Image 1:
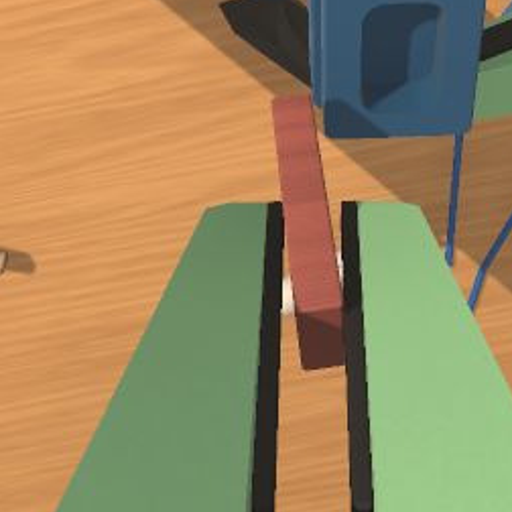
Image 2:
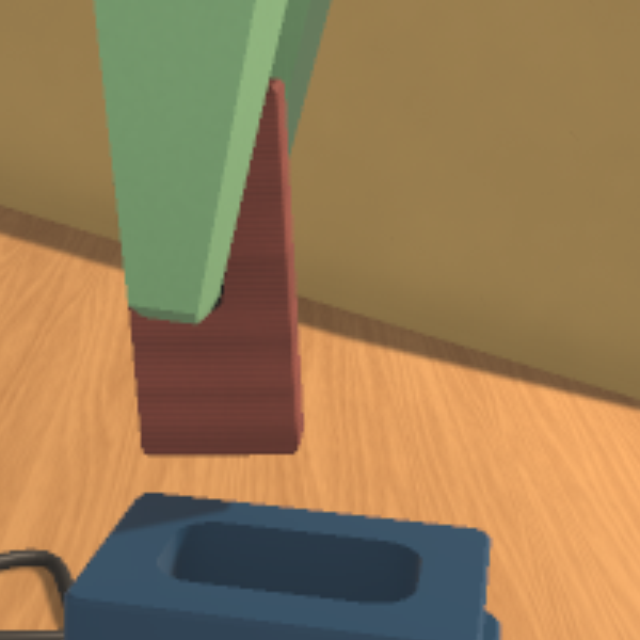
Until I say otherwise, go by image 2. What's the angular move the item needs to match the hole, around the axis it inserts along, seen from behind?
3 degrees clockwise
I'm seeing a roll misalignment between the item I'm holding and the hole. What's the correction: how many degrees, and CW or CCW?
3° CW
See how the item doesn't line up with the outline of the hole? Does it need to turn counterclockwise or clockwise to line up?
clockwise
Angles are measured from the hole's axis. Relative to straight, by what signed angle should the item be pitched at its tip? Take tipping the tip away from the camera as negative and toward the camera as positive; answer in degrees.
+4°
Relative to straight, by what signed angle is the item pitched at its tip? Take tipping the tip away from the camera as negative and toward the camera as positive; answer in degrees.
-4°
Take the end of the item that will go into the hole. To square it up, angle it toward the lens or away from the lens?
Toward the lens
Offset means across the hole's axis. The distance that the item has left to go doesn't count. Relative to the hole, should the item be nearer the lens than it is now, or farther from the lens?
Nearer
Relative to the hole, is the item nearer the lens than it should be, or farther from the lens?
Farther
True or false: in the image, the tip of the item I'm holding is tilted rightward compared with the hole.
True
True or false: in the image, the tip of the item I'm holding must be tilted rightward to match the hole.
False
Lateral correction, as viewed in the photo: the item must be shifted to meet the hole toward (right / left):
Right
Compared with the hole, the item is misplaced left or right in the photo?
Left
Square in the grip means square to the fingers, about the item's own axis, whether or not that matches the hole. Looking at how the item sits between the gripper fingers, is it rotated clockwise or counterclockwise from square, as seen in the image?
Counterclockwise
